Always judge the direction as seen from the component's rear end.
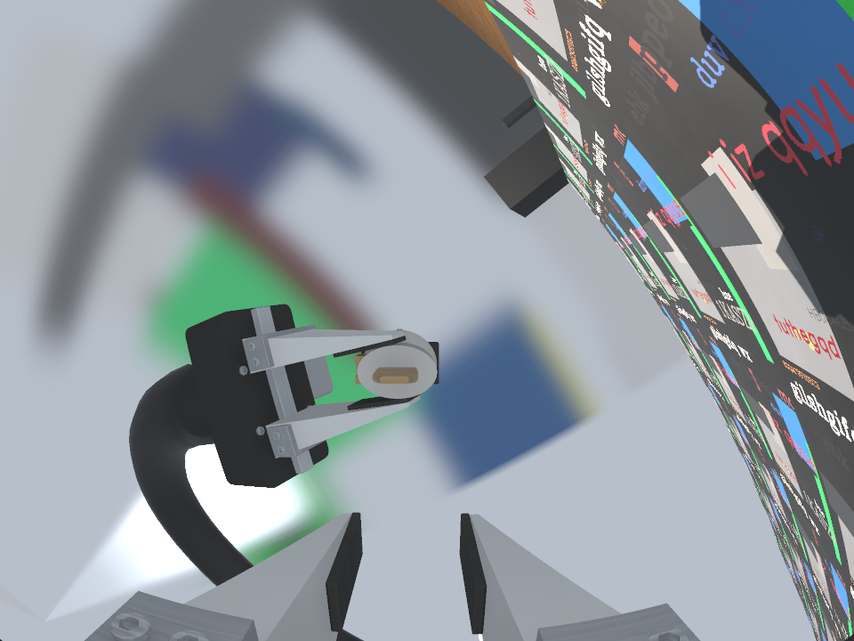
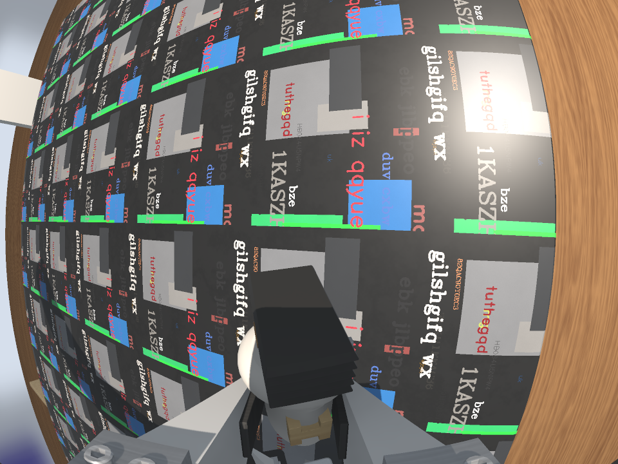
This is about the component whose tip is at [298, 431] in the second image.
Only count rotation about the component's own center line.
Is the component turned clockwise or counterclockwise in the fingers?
Counterclockwise
